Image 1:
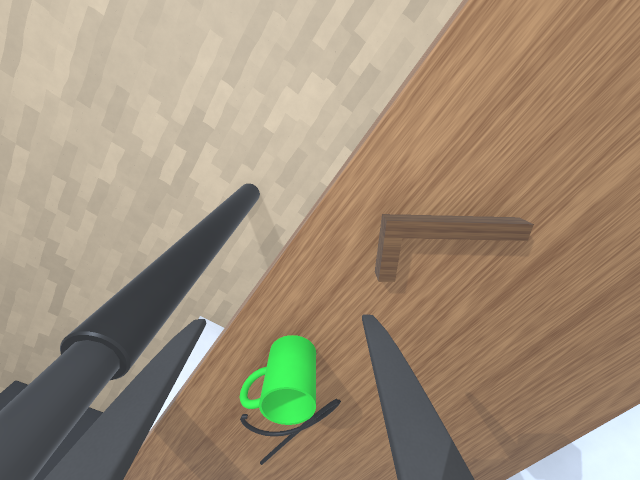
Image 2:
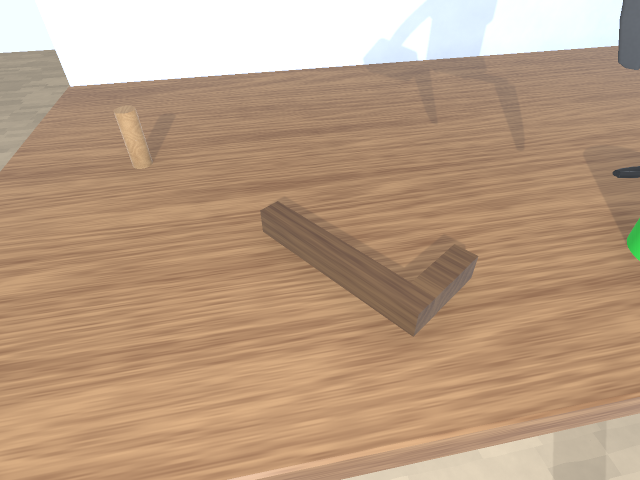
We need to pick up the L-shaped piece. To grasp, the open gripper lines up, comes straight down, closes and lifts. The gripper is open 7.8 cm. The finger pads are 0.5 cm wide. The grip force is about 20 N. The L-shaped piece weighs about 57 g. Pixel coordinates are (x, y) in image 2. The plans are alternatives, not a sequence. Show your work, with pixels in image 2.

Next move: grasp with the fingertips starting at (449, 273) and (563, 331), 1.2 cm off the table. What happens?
Way in: a finger hits the L-shaped piece at (449, 259).
Answer: A finger hits the L-shaped piece on the way in.

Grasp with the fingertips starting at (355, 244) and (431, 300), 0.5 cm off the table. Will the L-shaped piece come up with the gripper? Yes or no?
Way in: a finger hits the L-shaped piece at (439, 287).
Answer: No
